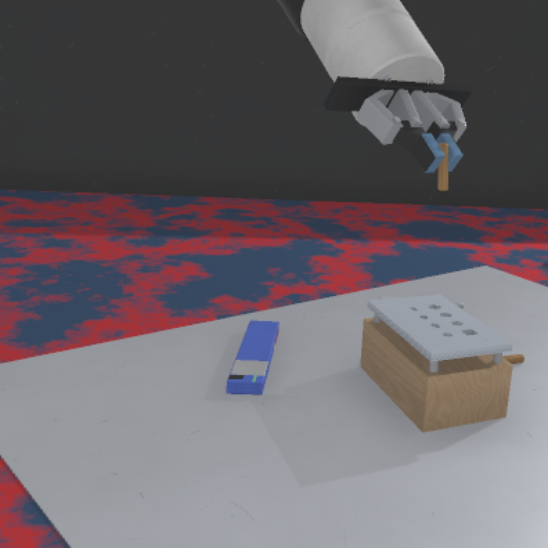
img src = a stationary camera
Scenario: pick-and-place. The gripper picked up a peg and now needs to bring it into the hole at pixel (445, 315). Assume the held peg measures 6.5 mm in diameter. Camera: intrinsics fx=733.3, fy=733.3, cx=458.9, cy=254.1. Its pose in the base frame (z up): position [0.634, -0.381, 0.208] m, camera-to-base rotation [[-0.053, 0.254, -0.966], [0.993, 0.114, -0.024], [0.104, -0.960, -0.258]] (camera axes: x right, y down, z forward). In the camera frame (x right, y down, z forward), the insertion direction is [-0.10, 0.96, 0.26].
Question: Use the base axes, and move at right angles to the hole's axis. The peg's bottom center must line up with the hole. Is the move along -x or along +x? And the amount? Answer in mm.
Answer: Unclear from this view: probably between 5.0 mm -x and 7.0 mm +x. I'd look again from closer, or from another side.

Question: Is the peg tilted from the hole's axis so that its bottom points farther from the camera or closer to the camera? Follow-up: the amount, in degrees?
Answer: 2 deg farther

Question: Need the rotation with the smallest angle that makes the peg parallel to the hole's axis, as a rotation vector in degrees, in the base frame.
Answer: [-6, -2, 0]

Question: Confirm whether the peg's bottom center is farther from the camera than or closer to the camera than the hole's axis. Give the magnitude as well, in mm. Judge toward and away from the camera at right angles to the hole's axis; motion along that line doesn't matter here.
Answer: Can't tell exactly from this view: somewhere between 5.0 mm closer and 7.0 mm farther. A closer look or another angle would help.

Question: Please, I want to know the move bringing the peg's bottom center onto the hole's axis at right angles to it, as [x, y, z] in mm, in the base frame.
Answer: [0.1, 9.4, 0.0]

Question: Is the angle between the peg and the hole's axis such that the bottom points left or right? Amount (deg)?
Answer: 6 deg right

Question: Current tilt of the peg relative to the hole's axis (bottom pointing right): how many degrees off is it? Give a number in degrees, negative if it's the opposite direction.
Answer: 6
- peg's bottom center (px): (443, 190)
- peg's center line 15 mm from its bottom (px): (443, 165)
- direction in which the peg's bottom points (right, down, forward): [0.00, 0.96, 0.29]
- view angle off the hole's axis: 70 deg
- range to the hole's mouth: 47.0 cm
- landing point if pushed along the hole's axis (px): (431, 313)
